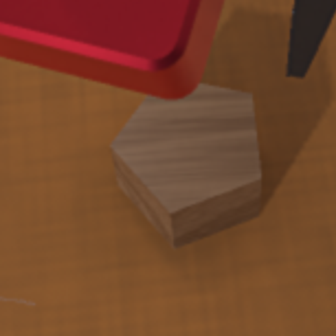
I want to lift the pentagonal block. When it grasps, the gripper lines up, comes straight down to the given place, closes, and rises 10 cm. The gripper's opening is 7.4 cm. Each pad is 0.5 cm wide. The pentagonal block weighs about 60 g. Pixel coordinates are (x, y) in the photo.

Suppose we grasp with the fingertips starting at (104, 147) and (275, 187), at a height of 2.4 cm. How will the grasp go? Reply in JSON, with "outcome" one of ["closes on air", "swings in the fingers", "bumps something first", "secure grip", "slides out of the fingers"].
{"outcome": "secure grip"}
